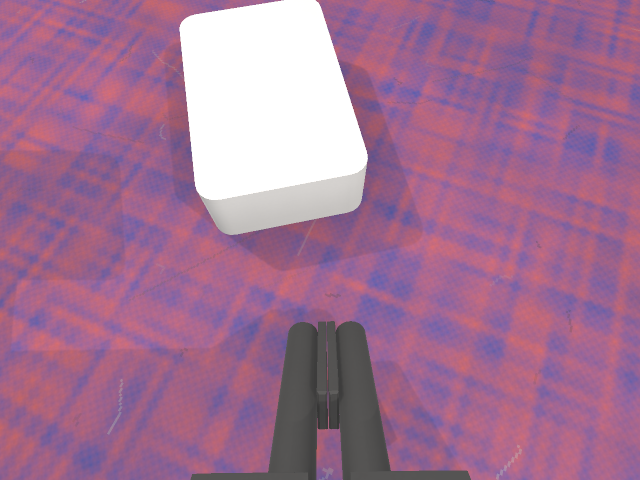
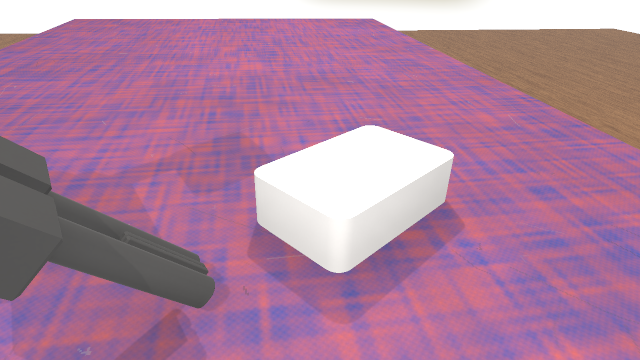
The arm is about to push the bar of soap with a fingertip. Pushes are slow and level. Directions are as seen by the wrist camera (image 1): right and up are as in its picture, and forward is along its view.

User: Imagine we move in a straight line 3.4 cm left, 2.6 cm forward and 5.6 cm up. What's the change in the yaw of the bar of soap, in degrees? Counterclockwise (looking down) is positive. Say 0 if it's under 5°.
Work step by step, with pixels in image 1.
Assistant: The push goes from [326, 336] to [227, 160].
In image 1, it goes mostly up.
The center of mass is at [269, 110].
The push's line passes left of the center of mass.
Pushing up, left of the center of mass, turns it clockwise.
Answer: -19
